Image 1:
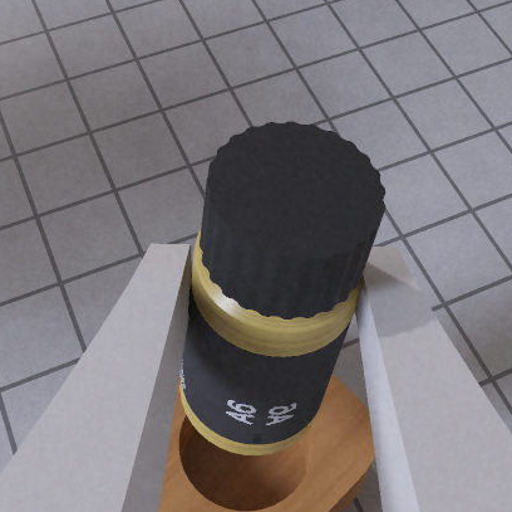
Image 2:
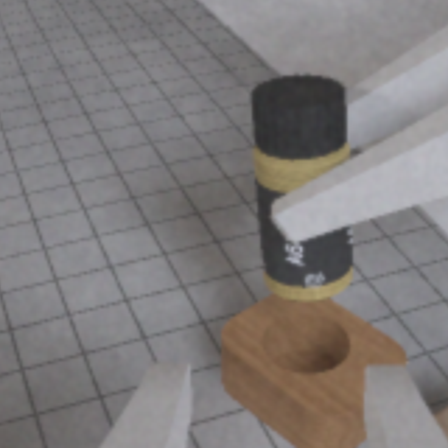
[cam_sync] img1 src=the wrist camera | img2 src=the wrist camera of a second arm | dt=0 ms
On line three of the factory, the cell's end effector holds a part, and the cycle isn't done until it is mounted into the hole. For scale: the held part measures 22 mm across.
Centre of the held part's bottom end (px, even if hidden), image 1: (249, 394)
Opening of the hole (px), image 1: (245, 442)
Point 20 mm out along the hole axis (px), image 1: (249, 398)
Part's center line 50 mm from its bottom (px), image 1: (296, 188)
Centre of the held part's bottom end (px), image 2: (308, 281)
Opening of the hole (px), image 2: (306, 342)
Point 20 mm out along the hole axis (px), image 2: (311, 283)
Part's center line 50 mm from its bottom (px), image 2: (298, 92)
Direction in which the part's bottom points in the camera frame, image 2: [0.07, 0.82, 0.57]
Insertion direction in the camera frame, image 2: [-0.02, 0.77, 0.64]
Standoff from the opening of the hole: 20 mm
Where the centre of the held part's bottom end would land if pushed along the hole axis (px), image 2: (304, 342)
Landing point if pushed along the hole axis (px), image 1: (245, 438)

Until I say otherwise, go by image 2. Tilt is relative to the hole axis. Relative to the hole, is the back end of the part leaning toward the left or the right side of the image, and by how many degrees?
Toward the left side, 6 degrees

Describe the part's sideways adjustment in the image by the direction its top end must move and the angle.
Right, 6°

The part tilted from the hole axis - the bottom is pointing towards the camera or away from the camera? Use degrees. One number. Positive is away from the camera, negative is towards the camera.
-4

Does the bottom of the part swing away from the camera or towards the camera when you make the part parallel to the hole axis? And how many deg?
Away, 4 degrees
